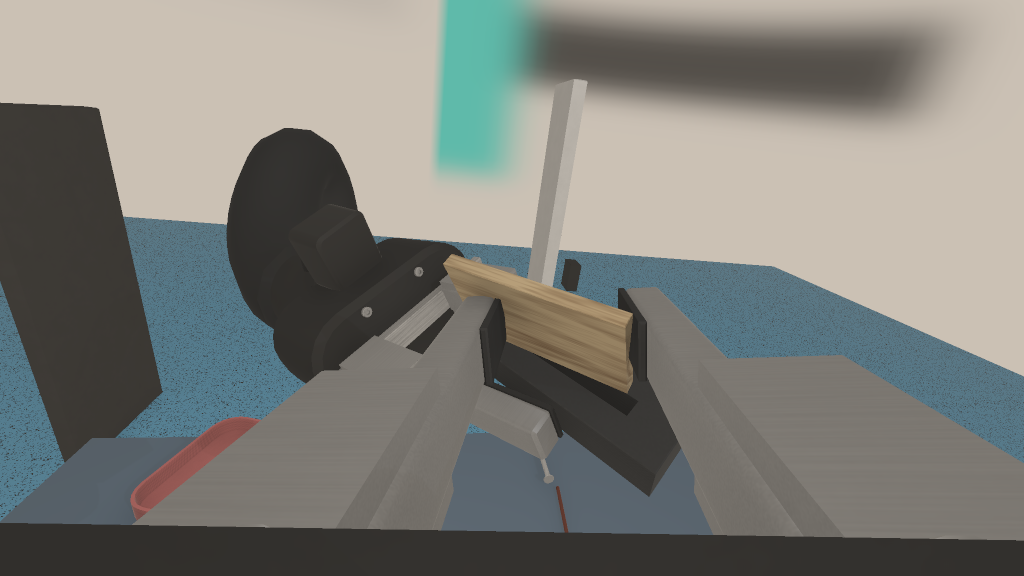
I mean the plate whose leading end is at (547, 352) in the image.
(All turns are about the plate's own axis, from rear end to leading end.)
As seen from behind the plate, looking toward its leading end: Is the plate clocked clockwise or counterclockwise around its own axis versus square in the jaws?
clockwise
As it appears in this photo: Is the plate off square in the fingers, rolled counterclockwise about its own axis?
no
